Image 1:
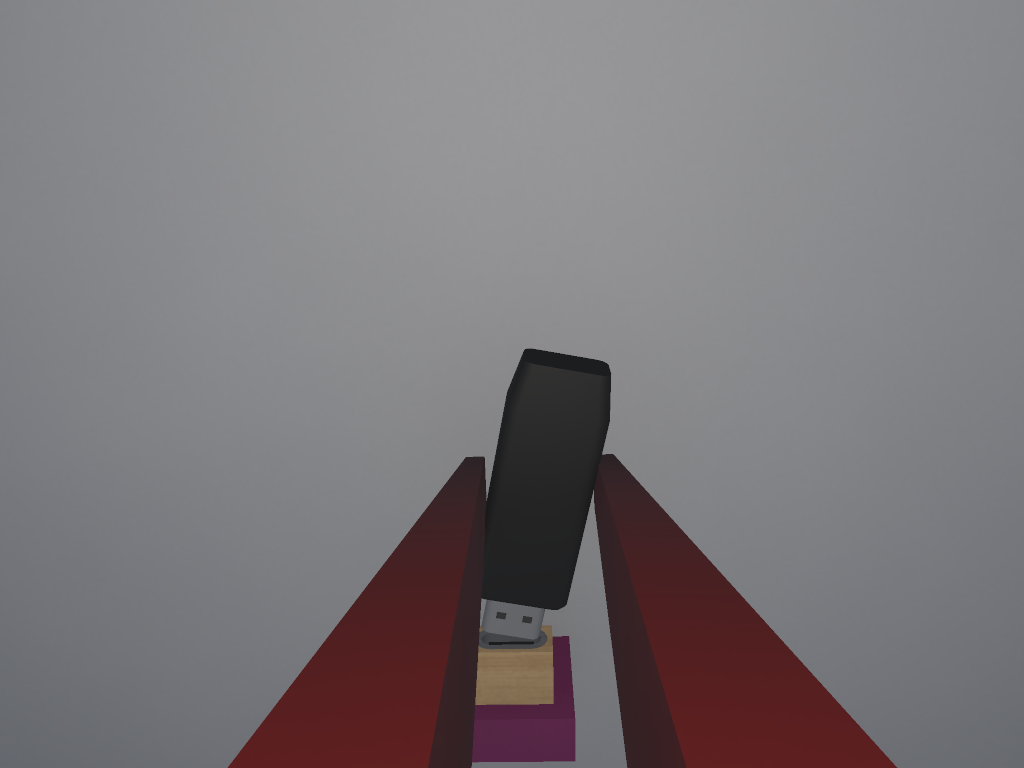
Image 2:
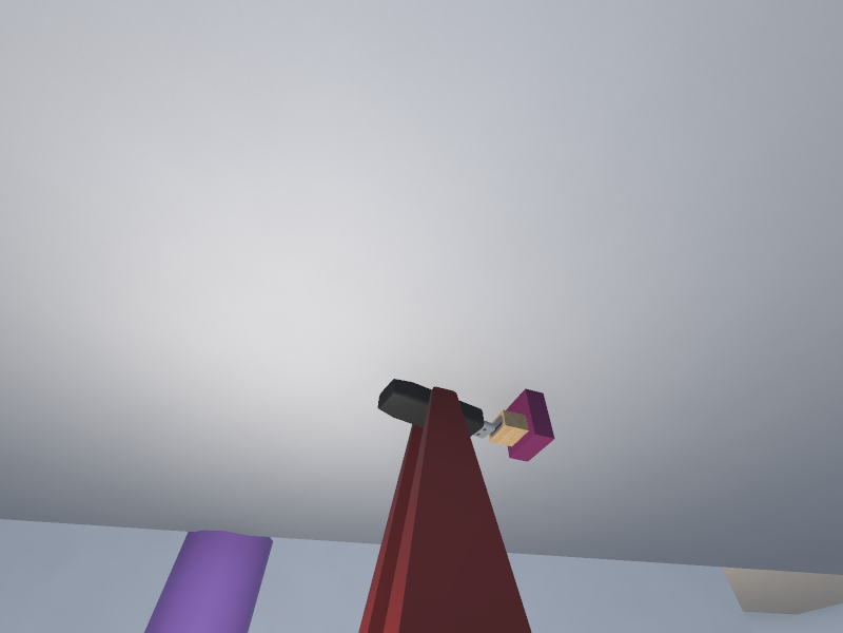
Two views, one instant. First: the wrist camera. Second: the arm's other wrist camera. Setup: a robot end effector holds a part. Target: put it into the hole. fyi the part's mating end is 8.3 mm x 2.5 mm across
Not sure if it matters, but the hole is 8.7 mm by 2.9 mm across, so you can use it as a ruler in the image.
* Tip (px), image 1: [510, 631]
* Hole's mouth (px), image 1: [511, 638]
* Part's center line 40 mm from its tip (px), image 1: [565, 367]
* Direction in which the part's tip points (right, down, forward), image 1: [-0.17, 0.92, 0.34]
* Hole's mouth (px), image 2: [496, 426]
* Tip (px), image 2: [488, 431]
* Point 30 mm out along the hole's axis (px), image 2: [417, 408]
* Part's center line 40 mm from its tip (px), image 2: [388, 394]
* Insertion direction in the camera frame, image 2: [0.94, 0.26, 0.21]
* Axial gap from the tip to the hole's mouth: 3.4 mm
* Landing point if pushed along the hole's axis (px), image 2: [497, 433]
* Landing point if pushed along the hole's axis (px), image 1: [510, 651]

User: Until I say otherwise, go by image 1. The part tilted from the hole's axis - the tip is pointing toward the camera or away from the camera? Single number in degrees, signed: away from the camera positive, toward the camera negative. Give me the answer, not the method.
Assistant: 0.6

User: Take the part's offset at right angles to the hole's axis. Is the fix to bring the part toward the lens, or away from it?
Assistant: Away from the lens, 3.0 mm.

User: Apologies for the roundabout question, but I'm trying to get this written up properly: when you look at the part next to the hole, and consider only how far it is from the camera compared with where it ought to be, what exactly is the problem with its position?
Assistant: It's too close to the camera

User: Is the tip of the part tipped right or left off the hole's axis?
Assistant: Left

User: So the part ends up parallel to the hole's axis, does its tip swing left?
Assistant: No
